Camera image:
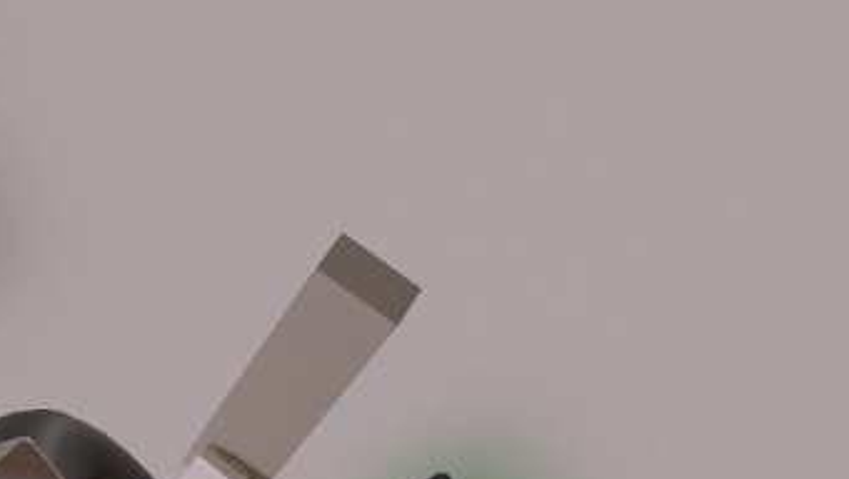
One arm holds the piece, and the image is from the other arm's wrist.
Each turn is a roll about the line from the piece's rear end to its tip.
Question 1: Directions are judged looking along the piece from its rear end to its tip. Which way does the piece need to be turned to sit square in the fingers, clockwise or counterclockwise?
counterclockwise
